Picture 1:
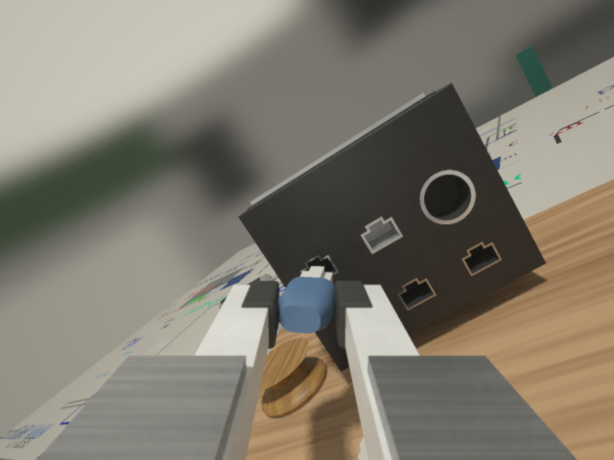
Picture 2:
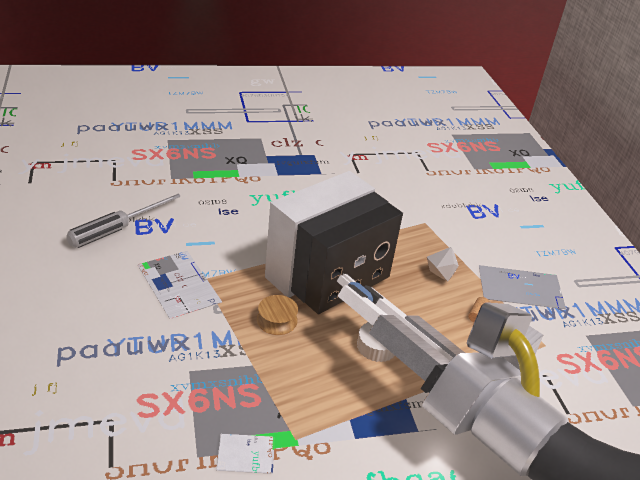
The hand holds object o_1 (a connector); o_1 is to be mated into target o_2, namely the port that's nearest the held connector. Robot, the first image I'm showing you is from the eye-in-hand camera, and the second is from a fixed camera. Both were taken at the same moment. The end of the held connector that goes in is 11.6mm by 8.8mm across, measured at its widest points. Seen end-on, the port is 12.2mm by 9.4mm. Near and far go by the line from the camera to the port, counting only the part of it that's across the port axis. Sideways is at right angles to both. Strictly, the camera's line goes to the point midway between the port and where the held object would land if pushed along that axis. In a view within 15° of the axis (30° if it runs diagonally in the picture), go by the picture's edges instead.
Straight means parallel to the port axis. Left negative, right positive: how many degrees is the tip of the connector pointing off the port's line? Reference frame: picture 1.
7°
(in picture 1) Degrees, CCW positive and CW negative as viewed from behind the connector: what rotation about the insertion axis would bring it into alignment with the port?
32°
